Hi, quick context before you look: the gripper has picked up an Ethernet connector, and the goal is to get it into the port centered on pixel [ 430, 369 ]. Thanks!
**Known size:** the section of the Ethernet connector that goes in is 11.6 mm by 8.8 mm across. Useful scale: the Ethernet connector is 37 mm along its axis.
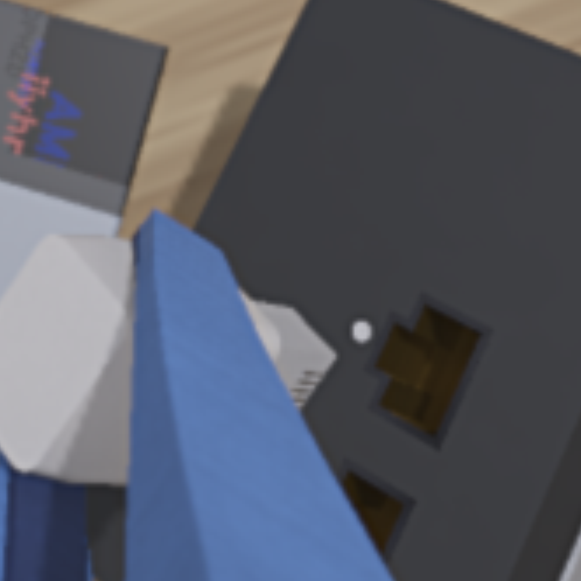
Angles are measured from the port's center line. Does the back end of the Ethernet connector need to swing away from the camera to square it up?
No
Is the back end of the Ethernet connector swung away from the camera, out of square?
Yes
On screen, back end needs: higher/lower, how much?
Higher, 7.8°
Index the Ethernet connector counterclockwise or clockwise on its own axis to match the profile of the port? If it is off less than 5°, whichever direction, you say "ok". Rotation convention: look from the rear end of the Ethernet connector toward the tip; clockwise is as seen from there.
counterclockwise
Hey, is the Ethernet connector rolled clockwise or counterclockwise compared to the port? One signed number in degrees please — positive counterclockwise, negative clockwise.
-14.7
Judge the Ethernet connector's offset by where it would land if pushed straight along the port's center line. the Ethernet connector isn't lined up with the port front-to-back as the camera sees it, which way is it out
back, away from the camera
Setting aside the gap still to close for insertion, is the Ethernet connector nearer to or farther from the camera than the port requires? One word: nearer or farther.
farther
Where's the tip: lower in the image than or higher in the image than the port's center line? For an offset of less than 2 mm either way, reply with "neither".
lower
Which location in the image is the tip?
(281, 379)
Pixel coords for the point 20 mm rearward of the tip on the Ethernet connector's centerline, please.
(160, 365)
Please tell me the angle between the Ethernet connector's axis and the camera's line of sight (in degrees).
31.6°
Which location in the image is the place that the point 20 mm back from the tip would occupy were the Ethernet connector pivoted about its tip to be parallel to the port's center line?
(195, 345)
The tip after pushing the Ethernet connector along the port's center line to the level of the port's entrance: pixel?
(369, 414)
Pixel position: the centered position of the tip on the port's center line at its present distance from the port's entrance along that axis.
(349, 328)
